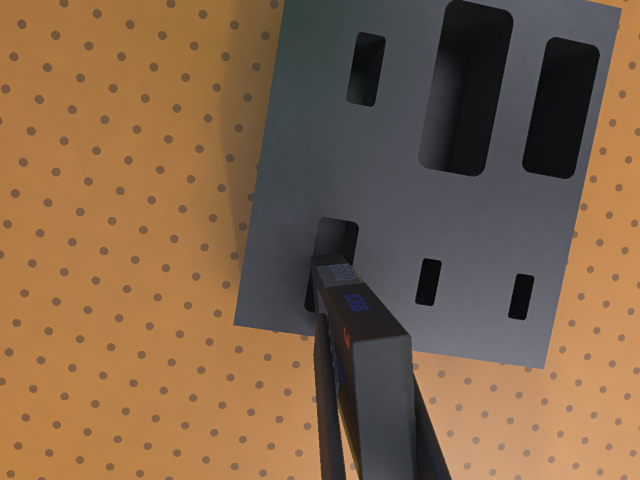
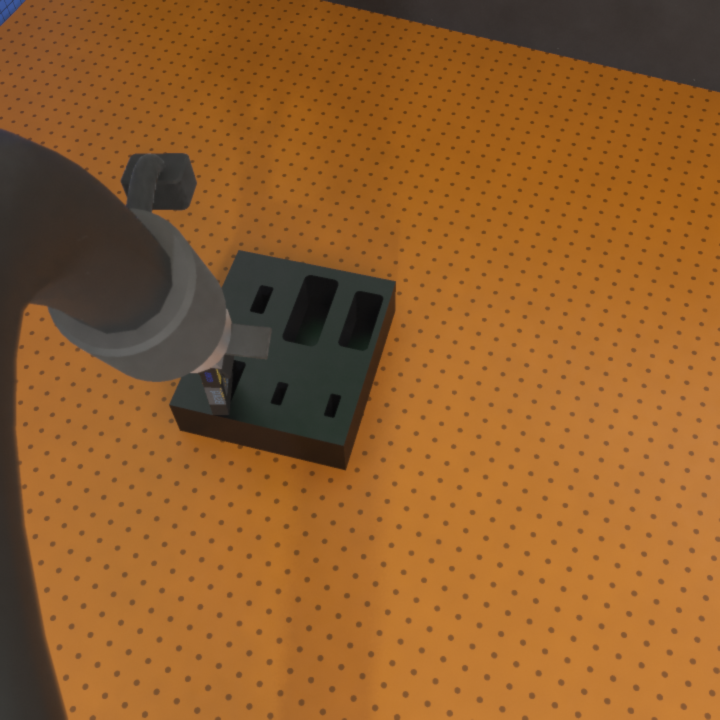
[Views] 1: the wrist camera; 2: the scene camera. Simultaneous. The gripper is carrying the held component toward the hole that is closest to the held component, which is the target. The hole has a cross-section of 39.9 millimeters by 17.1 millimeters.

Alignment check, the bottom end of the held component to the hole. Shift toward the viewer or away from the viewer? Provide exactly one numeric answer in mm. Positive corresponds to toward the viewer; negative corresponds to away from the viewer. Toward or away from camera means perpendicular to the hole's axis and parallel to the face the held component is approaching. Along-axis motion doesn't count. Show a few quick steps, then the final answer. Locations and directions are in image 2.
Tip at (222, 393), hole at (227, 381)
Gap along the axis ≈ 1.5 mm
Pushed straight in, it lands at (223, 394)
Its miss has a component of 11.4 px toward the viewer
Scale that way ≈ 1.11 px/mm
Offset = 11.4 / 1.11 = 10.3 mm
Answer: -10.3
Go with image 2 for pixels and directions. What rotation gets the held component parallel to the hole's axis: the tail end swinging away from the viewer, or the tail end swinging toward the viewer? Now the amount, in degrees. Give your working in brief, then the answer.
If it were straight, the held component would be seen about 32° from end-on
It's seen about 28° from end-on
Its tail end leans 32 - 28 = 4° toward the viewer, so its tip points away from the viewer
Answer: Away, 4°
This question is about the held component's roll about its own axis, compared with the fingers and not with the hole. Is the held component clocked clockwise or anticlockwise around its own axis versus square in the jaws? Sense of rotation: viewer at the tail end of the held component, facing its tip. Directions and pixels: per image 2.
Anticlockwise
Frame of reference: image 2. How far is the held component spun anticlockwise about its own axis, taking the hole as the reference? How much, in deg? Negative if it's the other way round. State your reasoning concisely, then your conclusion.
Across its tip, its midline runs from (214, 393) to (231, 394)
Matched to the hole, that would run from (215, 391) to (230, 395)
So it's rolled about 15° anticlockwise
Answer: +15
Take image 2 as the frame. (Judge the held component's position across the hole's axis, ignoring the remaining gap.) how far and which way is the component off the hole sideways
6.0 mm left
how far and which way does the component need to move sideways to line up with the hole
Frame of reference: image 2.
6.0 mm right
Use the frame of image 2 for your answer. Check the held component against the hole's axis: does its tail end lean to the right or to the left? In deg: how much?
Right, 1°
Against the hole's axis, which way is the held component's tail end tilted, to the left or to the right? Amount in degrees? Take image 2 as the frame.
Right, 1°
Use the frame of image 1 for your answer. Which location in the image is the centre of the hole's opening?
(331, 267)
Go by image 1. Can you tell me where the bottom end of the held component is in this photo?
(329, 296)
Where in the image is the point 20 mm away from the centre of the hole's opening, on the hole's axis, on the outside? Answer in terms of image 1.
(337, 276)
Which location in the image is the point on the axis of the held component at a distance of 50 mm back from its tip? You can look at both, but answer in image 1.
(353, 348)
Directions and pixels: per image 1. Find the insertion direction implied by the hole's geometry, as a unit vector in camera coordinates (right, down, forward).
[-0.08, -0.09, 0.99]
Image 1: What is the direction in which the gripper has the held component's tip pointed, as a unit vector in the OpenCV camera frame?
[-0.12, -0.15, 0.98]
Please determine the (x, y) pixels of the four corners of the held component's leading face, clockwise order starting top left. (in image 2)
(216, 373), (233, 373), (229, 415), (212, 415)
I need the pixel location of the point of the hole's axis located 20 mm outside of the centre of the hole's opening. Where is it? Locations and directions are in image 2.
(223, 367)
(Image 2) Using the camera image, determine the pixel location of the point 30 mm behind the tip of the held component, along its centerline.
(217, 375)
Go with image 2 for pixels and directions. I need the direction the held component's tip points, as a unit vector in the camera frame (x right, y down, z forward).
[-0.01, 0.48, 0.88]
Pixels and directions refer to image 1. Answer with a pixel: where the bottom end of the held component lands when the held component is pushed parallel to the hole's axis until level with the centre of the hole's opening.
(328, 295)
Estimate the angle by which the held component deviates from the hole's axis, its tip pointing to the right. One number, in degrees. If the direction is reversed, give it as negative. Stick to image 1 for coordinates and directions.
-3
